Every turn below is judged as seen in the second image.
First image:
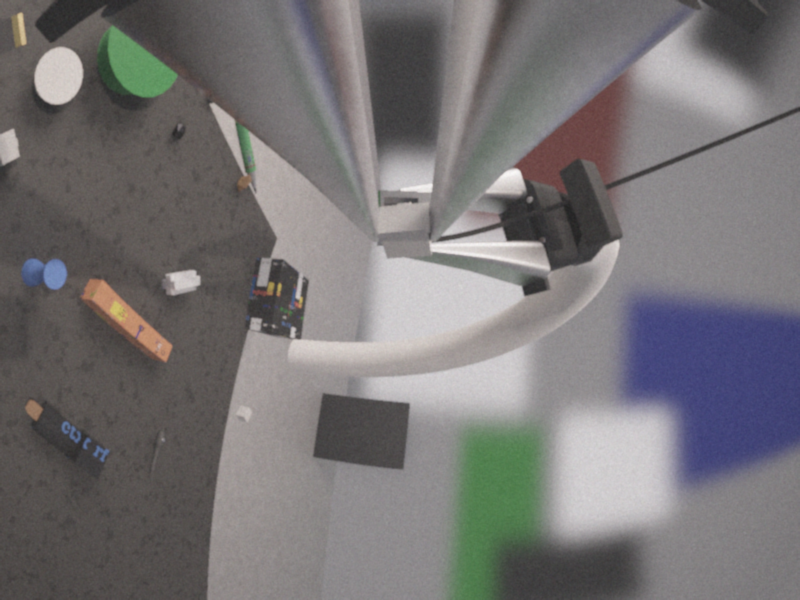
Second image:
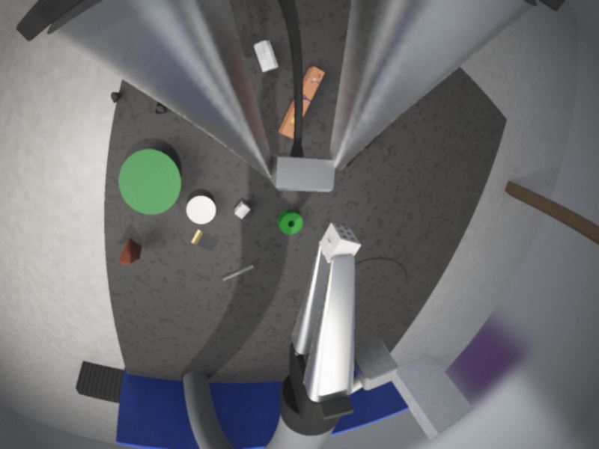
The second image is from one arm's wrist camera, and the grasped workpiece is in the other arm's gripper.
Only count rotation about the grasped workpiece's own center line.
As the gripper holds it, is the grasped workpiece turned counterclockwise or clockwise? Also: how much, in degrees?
Counterclockwise, 2°

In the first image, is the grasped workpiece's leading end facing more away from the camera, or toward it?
Away
